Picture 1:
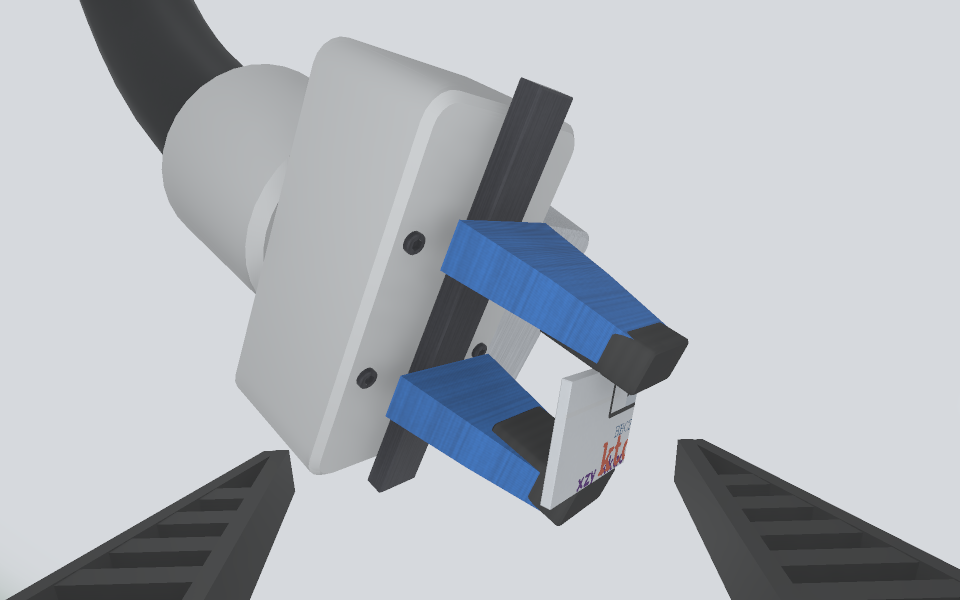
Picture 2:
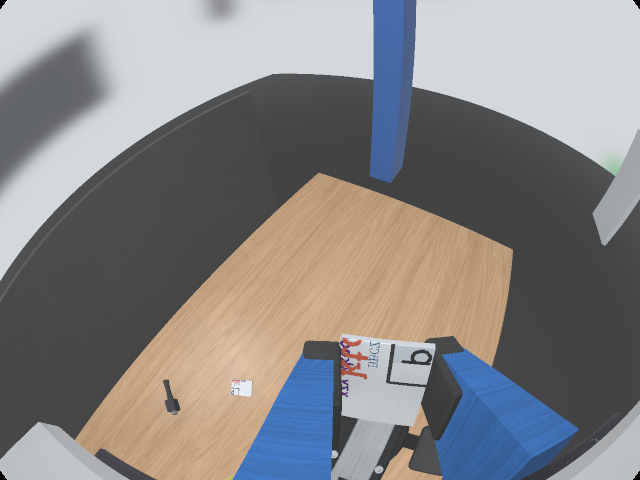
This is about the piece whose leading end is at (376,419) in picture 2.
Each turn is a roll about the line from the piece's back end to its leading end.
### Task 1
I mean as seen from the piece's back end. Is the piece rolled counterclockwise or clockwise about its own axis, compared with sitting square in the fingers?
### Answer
Clockwise
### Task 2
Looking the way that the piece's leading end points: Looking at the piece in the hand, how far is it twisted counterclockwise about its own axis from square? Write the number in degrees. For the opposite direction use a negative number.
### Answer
-18
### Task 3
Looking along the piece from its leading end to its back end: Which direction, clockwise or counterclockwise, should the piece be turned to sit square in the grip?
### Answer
Clockwise
